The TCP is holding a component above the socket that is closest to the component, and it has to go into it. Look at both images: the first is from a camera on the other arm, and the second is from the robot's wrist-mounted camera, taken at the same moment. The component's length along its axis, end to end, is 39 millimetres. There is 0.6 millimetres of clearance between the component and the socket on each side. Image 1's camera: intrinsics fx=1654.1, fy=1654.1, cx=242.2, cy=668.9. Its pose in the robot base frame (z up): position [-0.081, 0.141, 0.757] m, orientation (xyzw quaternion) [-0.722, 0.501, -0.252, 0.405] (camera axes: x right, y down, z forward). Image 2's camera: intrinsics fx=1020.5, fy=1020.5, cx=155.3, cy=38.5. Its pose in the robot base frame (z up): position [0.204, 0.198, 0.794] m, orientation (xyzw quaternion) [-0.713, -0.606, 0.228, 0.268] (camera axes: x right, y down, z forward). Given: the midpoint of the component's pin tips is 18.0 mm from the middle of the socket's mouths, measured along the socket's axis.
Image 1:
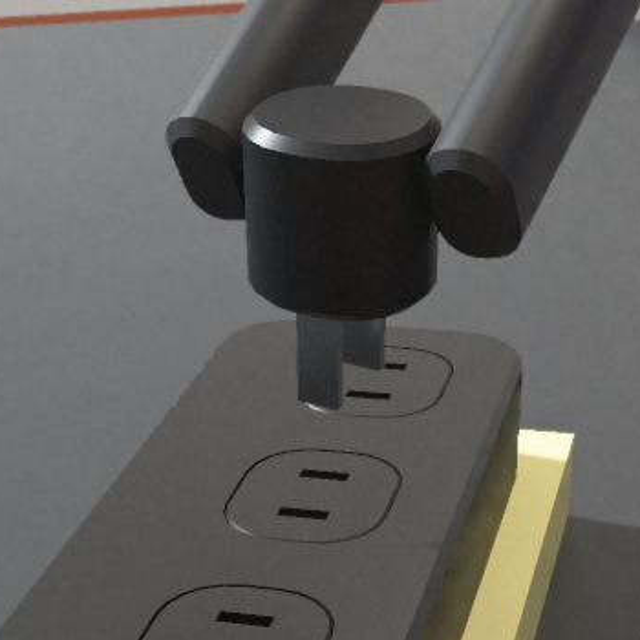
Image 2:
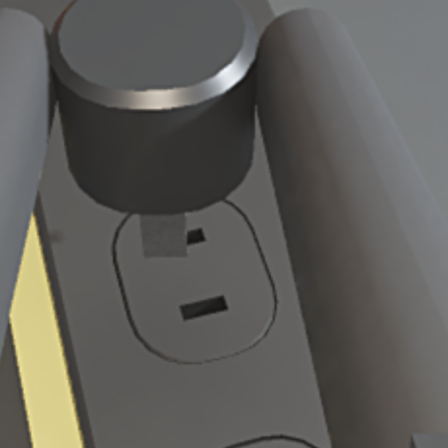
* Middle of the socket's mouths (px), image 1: [314, 493]
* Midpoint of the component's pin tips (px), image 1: [342, 385]
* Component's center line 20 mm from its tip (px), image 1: [341, 252]
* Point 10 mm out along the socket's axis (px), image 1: [312, 432]
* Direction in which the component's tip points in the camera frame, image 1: [0.04, 0.78, 0.62]
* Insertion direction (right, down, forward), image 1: [0.04, 0.84, 0.54]
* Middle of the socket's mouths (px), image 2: [192, 272]
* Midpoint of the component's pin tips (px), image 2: [165, 217]
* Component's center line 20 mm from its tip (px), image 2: [159, 130]
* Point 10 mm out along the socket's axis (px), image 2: [194, 241]
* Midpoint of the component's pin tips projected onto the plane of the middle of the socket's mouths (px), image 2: [164, 276]
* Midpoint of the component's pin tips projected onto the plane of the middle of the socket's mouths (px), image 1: [343, 498]
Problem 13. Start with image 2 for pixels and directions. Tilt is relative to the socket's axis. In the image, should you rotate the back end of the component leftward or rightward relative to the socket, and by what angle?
Rightward, 3.1°
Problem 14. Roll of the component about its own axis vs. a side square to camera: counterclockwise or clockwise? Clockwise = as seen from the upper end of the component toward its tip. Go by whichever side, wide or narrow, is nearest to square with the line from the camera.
Clockwise
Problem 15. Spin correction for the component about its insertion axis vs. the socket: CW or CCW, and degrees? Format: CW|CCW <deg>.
CCW 14.6
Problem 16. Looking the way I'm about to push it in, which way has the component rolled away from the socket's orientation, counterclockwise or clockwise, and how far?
Clockwise, 14.6°.
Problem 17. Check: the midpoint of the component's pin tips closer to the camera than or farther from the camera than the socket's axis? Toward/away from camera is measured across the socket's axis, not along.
Closer
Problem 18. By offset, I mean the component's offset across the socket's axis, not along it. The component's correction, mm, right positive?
5 mm
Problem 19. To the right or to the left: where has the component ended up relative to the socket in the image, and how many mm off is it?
To the left, 5 mm
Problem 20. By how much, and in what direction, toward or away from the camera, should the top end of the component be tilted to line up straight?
4.3° toward the camera
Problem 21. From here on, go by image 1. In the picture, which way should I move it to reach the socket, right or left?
left
